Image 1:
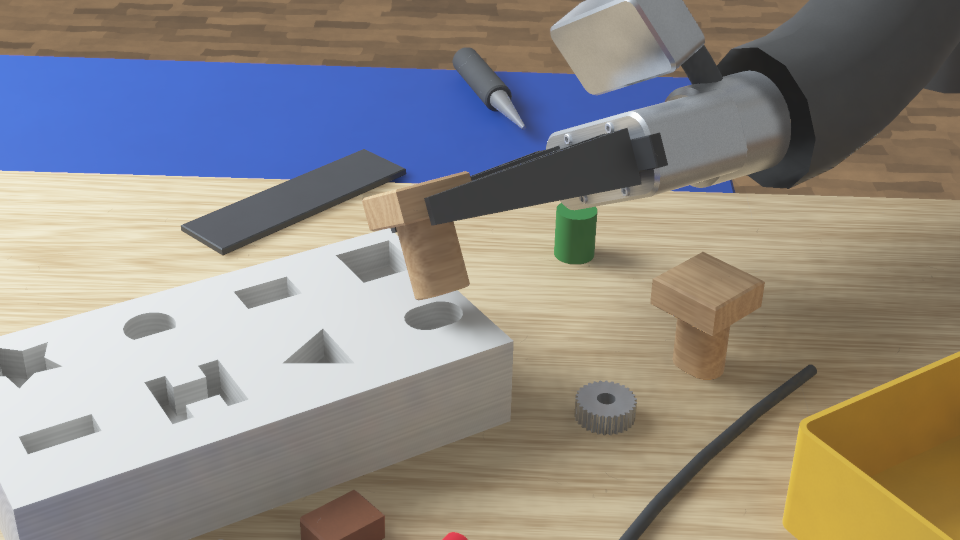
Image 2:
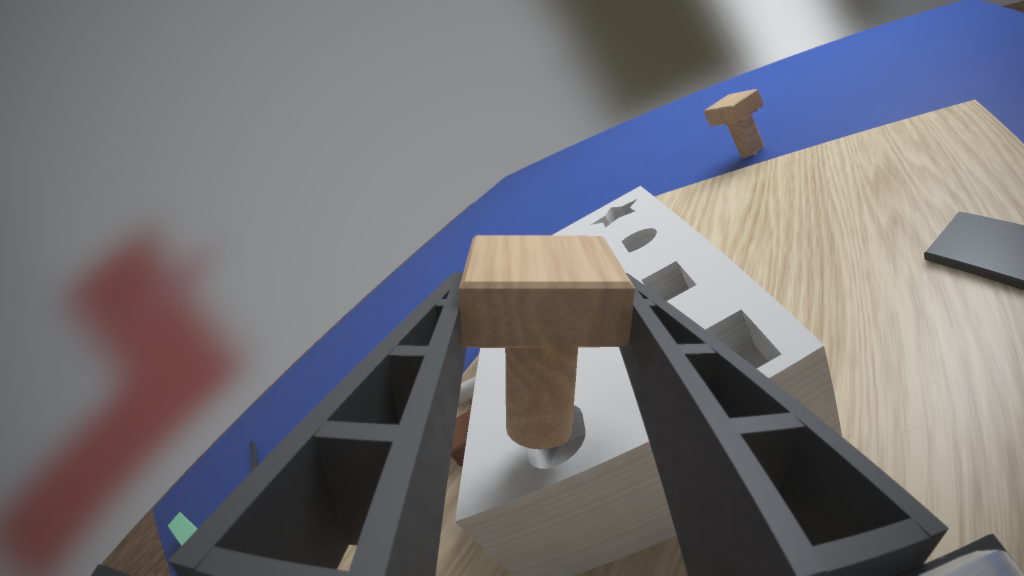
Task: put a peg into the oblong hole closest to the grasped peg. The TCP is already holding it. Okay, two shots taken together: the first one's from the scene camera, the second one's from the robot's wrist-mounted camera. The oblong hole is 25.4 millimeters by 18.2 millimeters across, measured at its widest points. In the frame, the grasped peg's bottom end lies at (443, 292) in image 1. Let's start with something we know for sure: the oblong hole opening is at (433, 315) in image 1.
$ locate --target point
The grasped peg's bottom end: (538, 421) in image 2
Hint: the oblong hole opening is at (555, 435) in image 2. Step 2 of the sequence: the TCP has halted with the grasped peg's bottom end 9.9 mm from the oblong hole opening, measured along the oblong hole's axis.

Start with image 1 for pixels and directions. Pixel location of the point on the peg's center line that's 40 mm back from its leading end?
(418, 199)

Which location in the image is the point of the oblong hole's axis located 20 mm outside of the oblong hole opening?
(433, 274)

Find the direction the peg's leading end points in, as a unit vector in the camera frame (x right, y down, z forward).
[0.25, 0.96, 0.07]

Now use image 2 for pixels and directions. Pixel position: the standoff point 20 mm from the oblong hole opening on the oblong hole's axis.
(519, 385)

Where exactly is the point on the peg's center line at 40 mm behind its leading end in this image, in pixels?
(542, 281)

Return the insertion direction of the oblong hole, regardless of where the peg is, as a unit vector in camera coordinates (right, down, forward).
[0.52, 0.79, 0.32]

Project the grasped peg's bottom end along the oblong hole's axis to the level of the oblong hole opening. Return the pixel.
(556, 445)

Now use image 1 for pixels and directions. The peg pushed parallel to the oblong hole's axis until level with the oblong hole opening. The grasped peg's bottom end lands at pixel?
(442, 312)

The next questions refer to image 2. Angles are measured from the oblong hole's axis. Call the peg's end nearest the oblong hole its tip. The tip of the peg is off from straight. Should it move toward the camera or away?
toward

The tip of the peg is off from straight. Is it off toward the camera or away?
away

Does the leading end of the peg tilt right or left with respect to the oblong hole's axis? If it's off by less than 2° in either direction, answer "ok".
left

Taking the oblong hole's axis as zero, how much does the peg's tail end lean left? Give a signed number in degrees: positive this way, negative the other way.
-29.2

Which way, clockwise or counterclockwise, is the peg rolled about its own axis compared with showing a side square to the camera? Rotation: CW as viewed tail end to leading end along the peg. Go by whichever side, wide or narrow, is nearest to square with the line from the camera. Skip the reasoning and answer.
counterclockwise

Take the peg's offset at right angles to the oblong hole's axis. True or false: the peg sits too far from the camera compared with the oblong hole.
False

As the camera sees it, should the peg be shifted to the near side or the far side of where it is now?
the far side
